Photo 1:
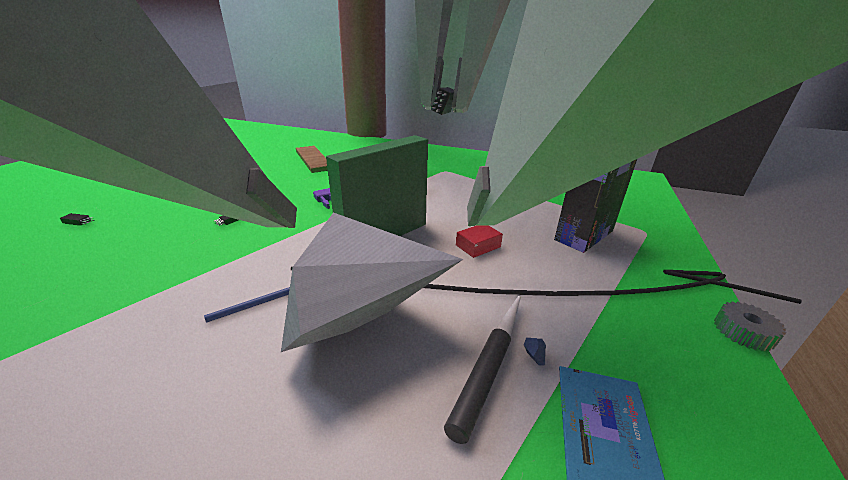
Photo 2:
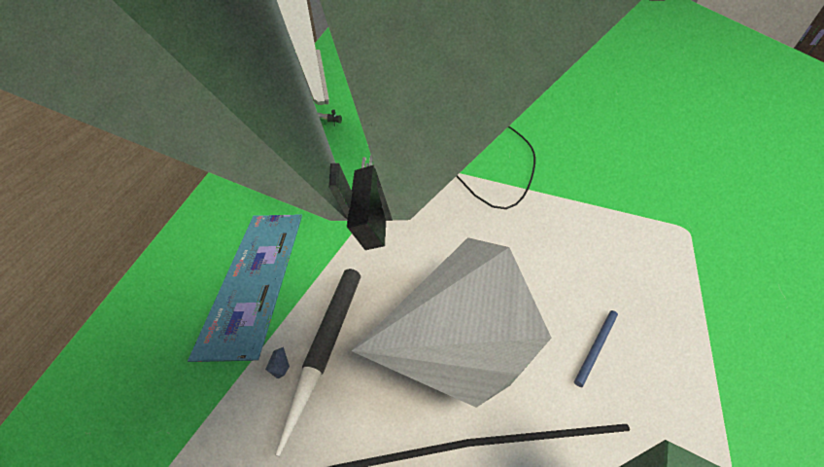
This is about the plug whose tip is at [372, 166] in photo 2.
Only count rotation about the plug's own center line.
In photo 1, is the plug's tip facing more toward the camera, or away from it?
toward

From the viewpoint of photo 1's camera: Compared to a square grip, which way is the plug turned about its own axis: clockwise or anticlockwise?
clockwise

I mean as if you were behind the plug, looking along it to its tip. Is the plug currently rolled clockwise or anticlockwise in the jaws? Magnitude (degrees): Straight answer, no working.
anticlockwise, 19°
